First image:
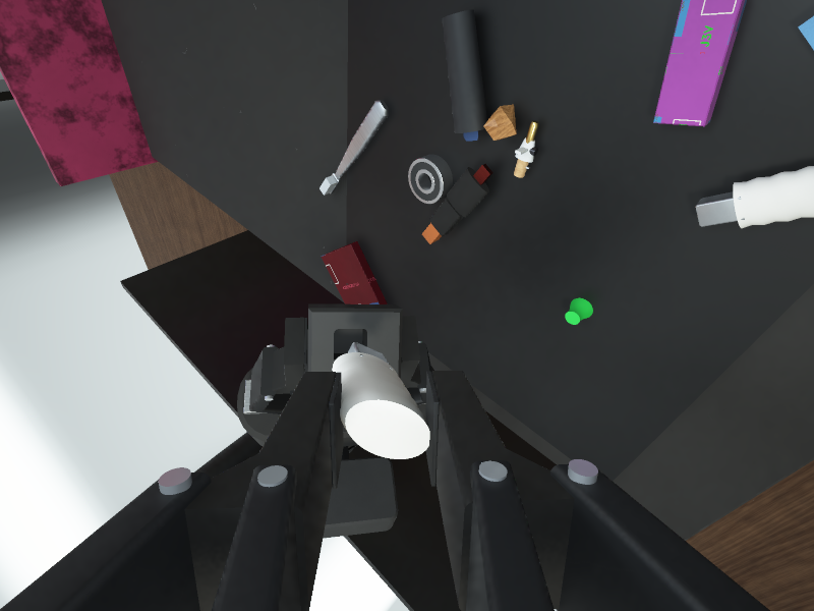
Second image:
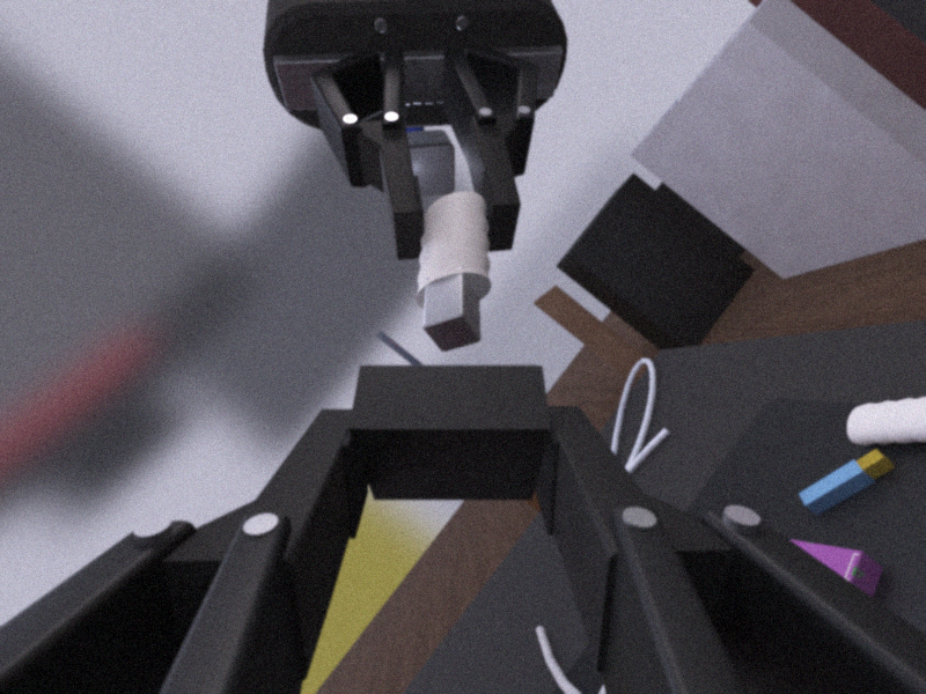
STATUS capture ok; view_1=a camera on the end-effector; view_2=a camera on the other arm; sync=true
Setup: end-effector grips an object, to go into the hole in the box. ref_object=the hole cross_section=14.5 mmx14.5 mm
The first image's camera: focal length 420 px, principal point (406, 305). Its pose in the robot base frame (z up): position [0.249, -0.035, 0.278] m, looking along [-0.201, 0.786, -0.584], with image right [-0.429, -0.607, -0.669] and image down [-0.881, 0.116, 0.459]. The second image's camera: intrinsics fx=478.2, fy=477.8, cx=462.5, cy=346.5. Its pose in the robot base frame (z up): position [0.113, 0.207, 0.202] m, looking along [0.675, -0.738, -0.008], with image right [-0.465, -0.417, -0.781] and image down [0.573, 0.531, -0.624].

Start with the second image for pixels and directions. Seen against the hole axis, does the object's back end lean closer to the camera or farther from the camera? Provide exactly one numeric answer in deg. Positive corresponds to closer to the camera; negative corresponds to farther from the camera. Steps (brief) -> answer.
Tip at (452, 335)
50 mm back along its center line: (454, 226)
If it were straight, that would be at (454, 230)
The difference has a component of 4.5 px closer to the camera
At about 2.36 px/mm, that's 4.5 / 2.36 = 1.9 mm
Its back end leans asin(1.9 / 50) = 2° that way, so its tip points farther from the camera
So: 2
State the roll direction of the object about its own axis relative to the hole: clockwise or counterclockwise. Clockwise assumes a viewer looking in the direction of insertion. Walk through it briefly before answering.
Across its tip, its midline runs from (432, 340) to (471, 329)
Matched to the hole, that would run from (430, 335) to (473, 335)
So it's rolled about 25° clockwise
So: Clockwise
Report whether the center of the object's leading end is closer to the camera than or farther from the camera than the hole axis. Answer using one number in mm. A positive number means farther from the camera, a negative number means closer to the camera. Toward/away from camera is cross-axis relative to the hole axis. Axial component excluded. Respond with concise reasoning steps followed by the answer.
The second image: tip at (452, 335), hole at (443, 408)
The first image: tip at (361, 362), hole at (350, 345)
Let g be the gap along the axis, d the offset away from the second image's camera, and s the offset to the right in the second image
s ≈ 1.7 mm
In the second image it looks 21.0 mm out along the axis: 0.84 g - 0.55 d = 21.0
In the first image it looks 7.8 mm out along the axis: 0.22 g - 0.9 d + 0.37 s = 7.8
Solving: g = 23.6 mm, d = -2.2 mm
So: -2.2
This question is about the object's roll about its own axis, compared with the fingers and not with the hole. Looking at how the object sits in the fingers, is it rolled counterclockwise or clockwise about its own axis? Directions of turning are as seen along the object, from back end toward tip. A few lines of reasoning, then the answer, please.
Across its tip, its midline runs from (432, 340) to (471, 329)
Square in the fingers, that would run from (430, 334) to (473, 335)
So it's rolled about 27° clockwise
So: Clockwise
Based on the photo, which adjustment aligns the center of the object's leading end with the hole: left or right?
Left
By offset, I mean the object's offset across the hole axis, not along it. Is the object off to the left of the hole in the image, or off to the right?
It's off to the right.
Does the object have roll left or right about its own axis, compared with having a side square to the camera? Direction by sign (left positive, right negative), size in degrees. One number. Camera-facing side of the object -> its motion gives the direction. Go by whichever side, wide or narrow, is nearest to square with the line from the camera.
27
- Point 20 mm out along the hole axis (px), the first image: (355, 355)
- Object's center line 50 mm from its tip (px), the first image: (383, 415)
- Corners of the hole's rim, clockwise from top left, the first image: (334, 329), (367, 328), (366, 361), (333, 362)
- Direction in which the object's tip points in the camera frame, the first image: [-0.22, -0.15, 0.96]
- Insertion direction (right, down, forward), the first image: [-0.22, -0.11, 0.97]
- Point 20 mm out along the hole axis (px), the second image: (445, 349)
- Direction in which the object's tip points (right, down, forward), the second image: [0.00, 0.79, -0.62]
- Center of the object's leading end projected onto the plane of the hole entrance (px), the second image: (450, 404)
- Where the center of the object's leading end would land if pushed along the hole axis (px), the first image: (354, 349)
